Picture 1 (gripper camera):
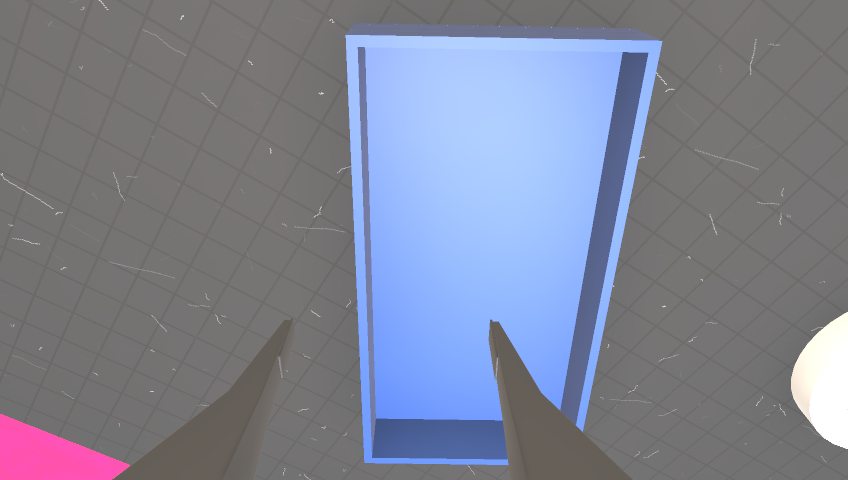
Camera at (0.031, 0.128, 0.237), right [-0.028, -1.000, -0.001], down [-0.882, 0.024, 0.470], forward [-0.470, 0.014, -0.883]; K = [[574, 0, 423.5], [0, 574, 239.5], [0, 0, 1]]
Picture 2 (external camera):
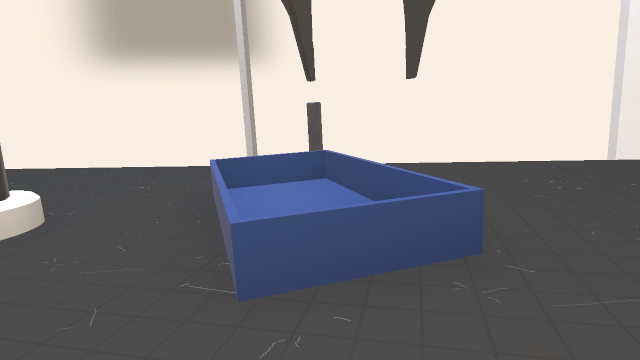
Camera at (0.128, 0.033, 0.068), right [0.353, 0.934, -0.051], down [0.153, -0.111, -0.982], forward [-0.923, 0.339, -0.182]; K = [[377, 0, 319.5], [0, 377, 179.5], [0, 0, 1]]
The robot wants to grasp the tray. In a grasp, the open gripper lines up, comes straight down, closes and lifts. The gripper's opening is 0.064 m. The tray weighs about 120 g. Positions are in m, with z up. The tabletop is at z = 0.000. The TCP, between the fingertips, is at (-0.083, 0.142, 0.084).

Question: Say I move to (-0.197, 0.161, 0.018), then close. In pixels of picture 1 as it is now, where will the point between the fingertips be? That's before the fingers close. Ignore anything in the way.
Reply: (374, 429)

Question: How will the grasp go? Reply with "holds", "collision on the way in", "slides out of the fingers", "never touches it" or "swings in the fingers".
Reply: holds
